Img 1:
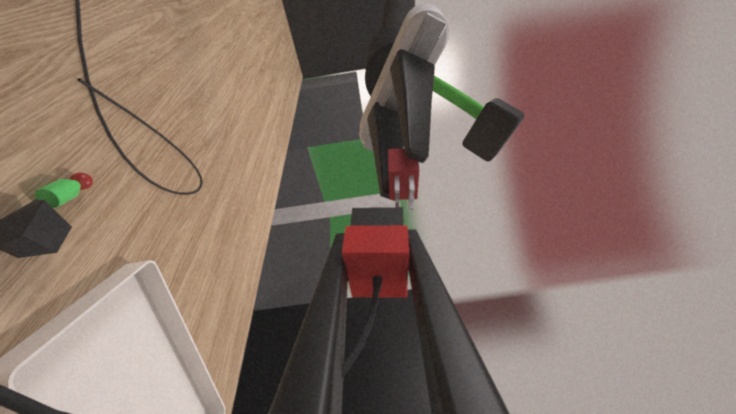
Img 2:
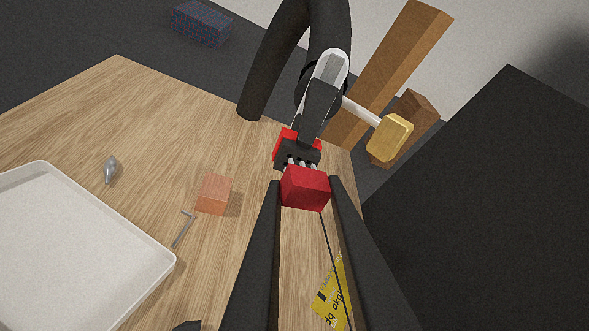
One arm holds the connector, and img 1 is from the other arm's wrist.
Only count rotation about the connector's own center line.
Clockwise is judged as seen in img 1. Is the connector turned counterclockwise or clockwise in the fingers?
counterclockwise
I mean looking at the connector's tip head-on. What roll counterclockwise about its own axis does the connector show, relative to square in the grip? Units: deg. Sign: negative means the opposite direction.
27
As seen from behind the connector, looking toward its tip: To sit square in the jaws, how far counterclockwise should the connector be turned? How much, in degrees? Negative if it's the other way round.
27
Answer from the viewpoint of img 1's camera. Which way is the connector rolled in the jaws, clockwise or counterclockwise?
counterclockwise
